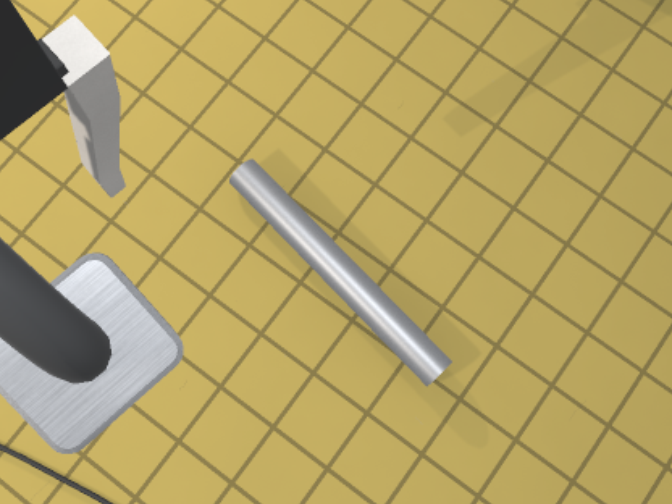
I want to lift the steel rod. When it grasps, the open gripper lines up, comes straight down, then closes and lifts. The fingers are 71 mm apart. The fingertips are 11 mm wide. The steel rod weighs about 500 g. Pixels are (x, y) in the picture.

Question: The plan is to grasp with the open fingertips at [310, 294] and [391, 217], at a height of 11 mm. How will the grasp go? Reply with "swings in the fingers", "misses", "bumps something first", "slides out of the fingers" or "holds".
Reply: holds
